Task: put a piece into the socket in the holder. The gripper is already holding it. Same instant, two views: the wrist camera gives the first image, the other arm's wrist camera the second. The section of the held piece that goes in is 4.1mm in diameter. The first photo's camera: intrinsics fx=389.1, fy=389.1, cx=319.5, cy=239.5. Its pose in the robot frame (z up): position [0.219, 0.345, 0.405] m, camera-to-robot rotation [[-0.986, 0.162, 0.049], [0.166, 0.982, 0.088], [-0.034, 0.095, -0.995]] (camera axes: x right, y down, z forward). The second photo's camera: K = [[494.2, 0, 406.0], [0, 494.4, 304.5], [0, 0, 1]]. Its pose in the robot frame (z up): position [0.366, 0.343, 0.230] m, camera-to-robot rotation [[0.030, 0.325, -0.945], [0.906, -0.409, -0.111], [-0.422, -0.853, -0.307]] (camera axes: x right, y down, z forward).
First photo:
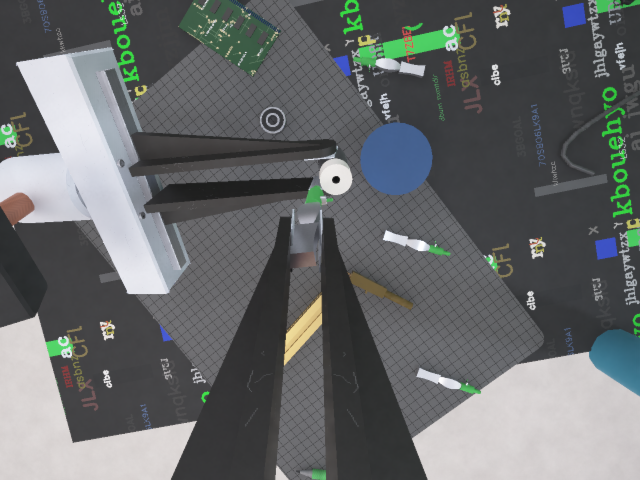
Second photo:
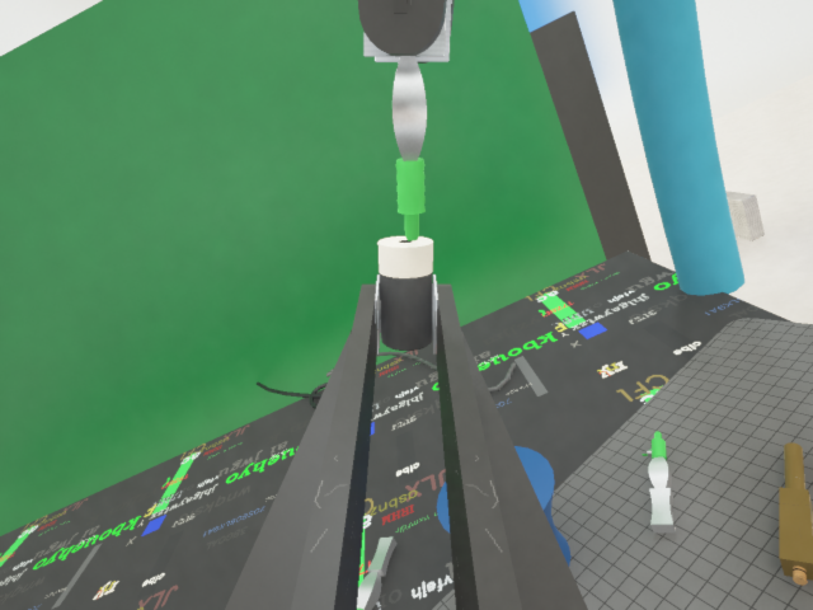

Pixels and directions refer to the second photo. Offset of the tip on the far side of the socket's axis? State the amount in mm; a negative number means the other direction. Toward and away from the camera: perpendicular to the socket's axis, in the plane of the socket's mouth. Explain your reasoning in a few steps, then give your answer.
The second photo: tip at (412, 239), socket at (405, 241)
The first photo: tip at (316, 188), socket at (336, 179)
Let g be the gap along the axis, d the offset away from the second photo's camera, and s the offset to the right in the second photo
s ≈ 2.0 mm
In the second photo it looks 0.6 mm out along the axis: 0.98 g + 0.21 d = 0.6
In the first photo it looks -10.6 mm across the axis (right is positive): 1.0 d - 0.07 s = -10.6
Solving: g = 2.9 mm, d = -10.5 mm
=> -10.5
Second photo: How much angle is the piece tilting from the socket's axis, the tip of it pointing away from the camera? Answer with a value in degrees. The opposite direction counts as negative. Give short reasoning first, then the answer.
If it were straight, the piece would be seen about 78° from end-on
It's seen about 72° from end-on
Its back end leans 78 - 72 = 6° closer to the camera, so its tip points farther from the camera
=> 6
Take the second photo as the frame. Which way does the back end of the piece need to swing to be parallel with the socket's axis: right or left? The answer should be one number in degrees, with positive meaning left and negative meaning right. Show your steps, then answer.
Tip at (412, 239)
30 mm back along its center line: (409, 129)
If it were straight, that would be at (411, 128)
The difference has a component of 1.9 px left
At about 3.78 px/mm, that's 1.9 / 3.78 = 0.5 mm
Its back end leans asin(0.5 / 30) = 1° that way, so its tip points right
=> -1
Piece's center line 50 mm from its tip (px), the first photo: (306, 233)
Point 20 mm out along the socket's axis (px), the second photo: (404, 174)
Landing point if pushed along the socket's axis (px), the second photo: (412, 248)
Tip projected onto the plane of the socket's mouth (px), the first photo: (316, 186)
